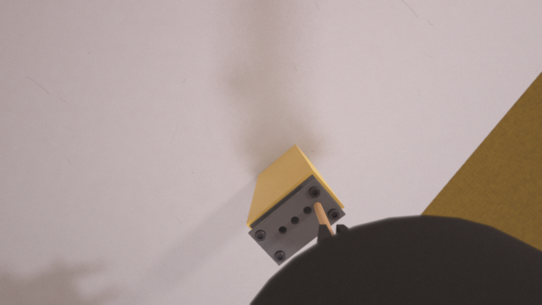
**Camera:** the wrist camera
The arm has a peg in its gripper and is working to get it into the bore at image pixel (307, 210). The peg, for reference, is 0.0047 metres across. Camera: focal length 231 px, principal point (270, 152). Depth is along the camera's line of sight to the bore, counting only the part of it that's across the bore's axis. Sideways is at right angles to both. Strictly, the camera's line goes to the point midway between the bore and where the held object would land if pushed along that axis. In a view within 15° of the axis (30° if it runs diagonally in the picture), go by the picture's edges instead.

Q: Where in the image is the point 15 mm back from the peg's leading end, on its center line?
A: (322, 217)
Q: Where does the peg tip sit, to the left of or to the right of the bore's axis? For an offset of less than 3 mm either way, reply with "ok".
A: Right
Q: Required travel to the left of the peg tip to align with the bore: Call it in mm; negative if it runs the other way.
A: 6.7
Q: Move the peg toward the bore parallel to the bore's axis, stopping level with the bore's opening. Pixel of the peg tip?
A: (317, 205)
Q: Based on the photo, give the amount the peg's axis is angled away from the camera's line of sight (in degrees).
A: 25
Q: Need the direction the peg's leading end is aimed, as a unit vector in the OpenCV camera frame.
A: [0.04, -0.17, 0.98]
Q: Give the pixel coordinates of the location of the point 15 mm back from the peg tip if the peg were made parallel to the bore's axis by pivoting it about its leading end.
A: (322, 217)
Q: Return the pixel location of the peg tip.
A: (317, 205)
